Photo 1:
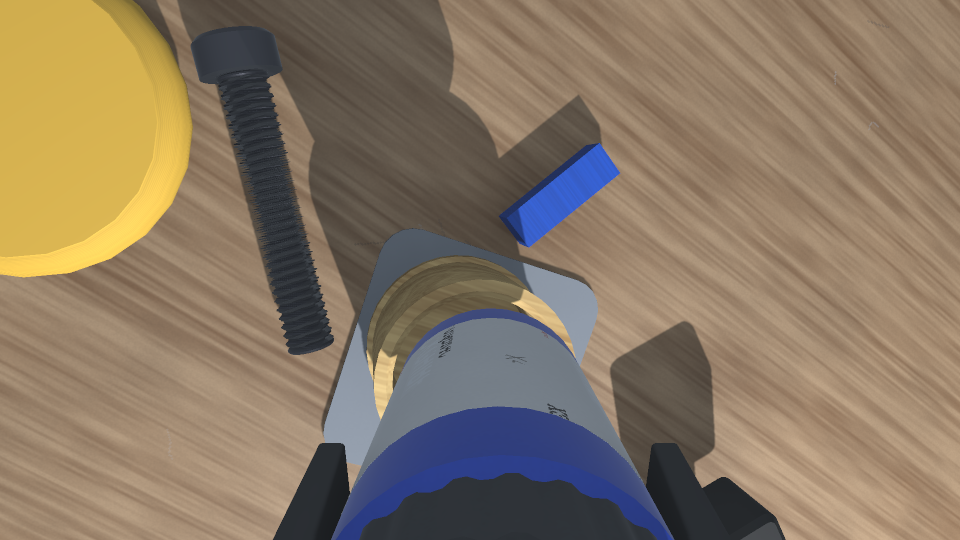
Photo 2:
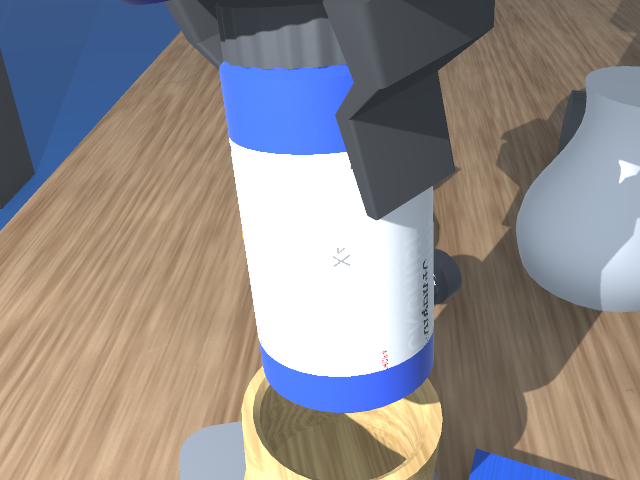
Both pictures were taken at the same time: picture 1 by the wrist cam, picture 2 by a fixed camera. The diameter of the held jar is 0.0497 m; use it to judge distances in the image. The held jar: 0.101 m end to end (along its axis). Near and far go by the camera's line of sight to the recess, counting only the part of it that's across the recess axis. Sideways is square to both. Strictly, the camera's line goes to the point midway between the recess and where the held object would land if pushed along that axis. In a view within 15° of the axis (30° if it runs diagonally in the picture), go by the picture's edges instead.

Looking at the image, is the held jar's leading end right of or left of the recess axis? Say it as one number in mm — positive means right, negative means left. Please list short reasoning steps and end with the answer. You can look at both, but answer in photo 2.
Leading end at (348, 360), recess at (341, 406)
Gap along the axis ≈ 19.0 mm
Pushed straight in, it lands at (346, 404)
Its miss has a component of 4.5 px right
Scale that way ≈ 3.24 px/mm
Offset = 4.5 / 3.24 = 1.4 mm
Answer: 1.4
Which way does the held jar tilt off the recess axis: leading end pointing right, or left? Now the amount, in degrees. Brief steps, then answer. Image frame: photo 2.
Leading end at (348, 360)
50 mm back along its center line: (335, 203)
If it were straight, that would be at (354, 216)
The difference has a component of 19.7 px left
At about 3.93 px/mm, that's 19.7 / 3.93 = 5.0 mm
Its tail end leans asin(5.0 / 50) = 6° that way, so its leading end points right
Answer: Right, 6°
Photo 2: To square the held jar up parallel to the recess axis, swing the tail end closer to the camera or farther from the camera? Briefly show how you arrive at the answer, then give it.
Leading end at (348, 360)
50 mm back along its center line: (335, 203)
If it were straight, that would be at (354, 216)
The difference has a component of 15.9 px farther from the camera
At about 2.08 px/mm, that's 15.9 / 2.08 = 7.6 mm
Its tail end leans asin(7.6 / 50) = 9° that way, so its leading end points closer to the camera
Answer: Closer
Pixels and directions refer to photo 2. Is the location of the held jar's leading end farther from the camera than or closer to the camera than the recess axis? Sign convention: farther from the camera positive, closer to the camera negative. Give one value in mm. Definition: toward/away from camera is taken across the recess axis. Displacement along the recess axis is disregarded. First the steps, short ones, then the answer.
Photo 2: leading end at (348, 360), recess at (341, 406)
Photo 1: leading end at (490, 397), recess at (478, 381)
Let g be the gap along the axis, d the offset away from photo 2's camera, and s the offset to the right in photo 2
s ≈ 1.4 mm
In photo 2 it looks 13.2 mm out along the axis: 0.65 g + 0.76 d = 13.2
In photo 1 it looks 5.4 mm out along the axis: 0.36 g - 0.82 d - 0.44 s = 5.4
Solving: g = 19.1 mm, d = 1.0 mm
Answer: 1.0
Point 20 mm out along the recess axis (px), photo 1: (491, 405)
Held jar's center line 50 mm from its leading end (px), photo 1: (495, 492)
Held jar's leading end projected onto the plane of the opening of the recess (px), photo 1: (478, 375)
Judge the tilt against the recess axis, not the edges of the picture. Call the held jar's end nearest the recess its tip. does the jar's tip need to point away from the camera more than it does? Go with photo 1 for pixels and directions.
no
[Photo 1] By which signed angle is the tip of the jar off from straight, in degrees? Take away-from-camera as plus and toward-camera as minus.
+5°
